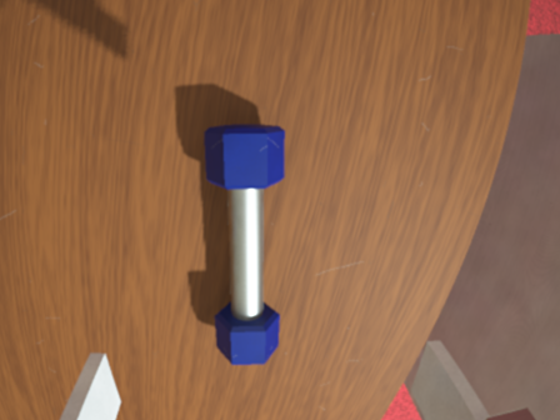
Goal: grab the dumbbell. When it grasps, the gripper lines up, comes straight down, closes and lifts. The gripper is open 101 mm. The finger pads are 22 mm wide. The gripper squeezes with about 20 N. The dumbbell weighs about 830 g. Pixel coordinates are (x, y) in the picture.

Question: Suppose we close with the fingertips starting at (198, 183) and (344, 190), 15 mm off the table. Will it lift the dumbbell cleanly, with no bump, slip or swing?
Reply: No
